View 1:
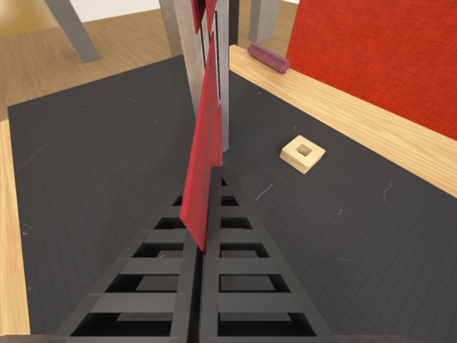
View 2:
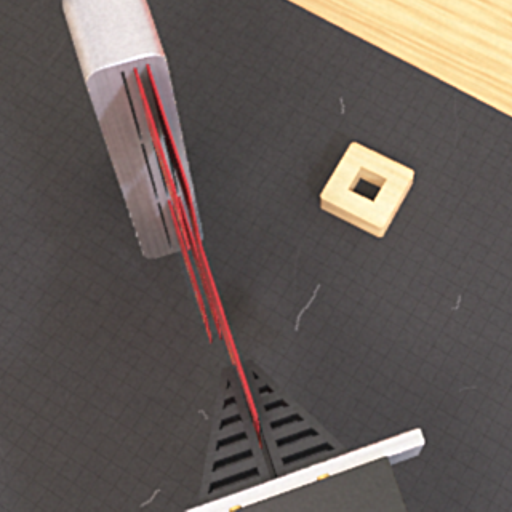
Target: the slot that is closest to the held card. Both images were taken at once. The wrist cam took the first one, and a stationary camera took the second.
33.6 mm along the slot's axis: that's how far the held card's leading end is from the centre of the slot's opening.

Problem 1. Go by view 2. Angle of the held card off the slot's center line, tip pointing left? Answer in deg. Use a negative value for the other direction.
0
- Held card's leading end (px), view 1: [216, 89]
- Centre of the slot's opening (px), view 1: [218, 63]
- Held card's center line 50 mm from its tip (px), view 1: [211, 155]
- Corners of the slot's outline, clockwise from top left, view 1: [214, 13], [217, 13], [220, 98], [219, 98]
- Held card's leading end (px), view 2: [194, 236]
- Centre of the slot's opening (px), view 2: [171, 166]
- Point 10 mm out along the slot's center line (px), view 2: [178, 186]
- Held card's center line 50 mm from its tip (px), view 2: [230, 347]
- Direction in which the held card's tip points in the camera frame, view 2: [-0.33, -0.84, 0.42]
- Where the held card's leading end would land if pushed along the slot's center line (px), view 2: [171, 166]
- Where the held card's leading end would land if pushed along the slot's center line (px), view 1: [218, 63]
